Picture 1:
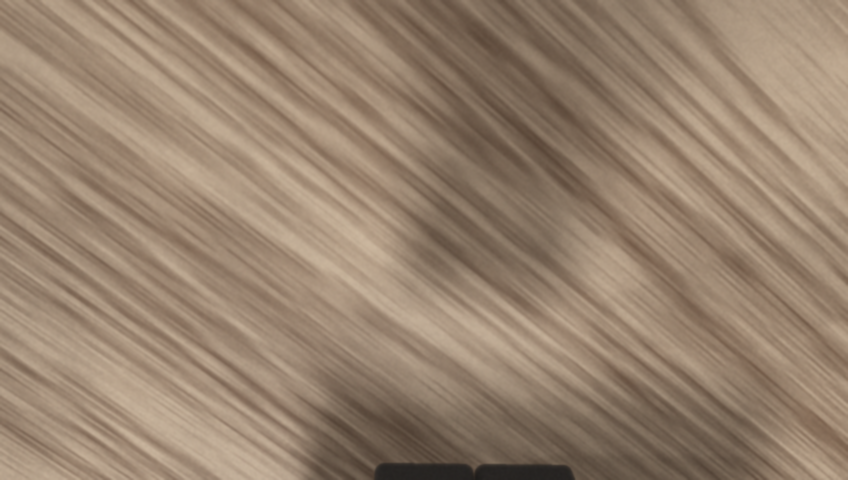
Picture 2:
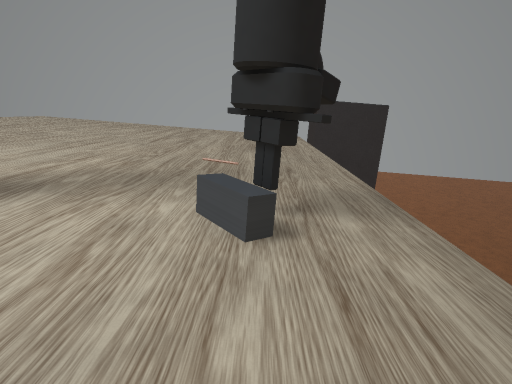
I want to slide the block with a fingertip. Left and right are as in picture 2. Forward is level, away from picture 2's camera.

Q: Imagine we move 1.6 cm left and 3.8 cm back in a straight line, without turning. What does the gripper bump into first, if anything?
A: The block
